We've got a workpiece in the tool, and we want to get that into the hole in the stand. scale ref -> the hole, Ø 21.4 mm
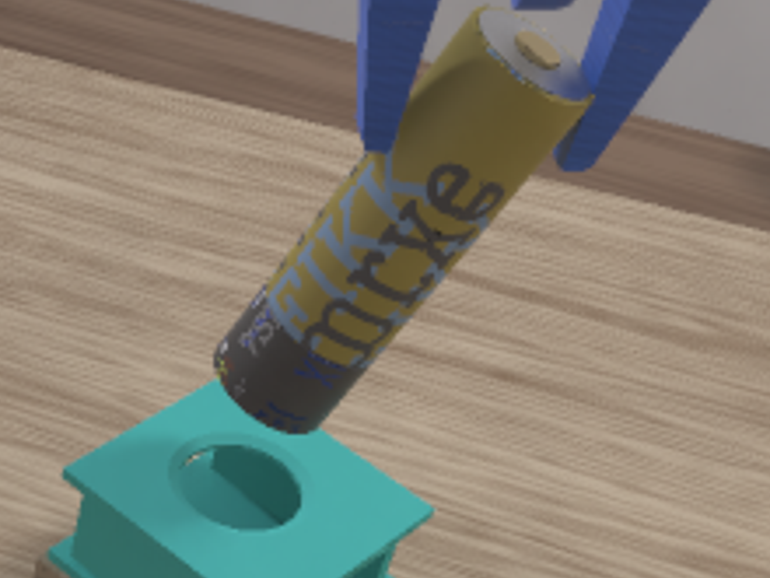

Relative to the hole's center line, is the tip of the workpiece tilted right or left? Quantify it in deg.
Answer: Left, 20°
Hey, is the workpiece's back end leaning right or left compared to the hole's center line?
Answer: Right
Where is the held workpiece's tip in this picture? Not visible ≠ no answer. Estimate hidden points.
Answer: (267, 387)
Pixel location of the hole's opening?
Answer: (241, 482)
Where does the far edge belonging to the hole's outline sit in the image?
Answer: (252, 442)
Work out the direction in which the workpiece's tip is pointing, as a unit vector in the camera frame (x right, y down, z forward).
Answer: [-0.48, 0.64, 0.60]
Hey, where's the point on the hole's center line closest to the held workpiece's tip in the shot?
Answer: (267, 387)
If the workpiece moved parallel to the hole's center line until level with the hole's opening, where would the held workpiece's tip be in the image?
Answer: (242, 482)
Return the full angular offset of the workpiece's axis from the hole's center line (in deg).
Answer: 20°
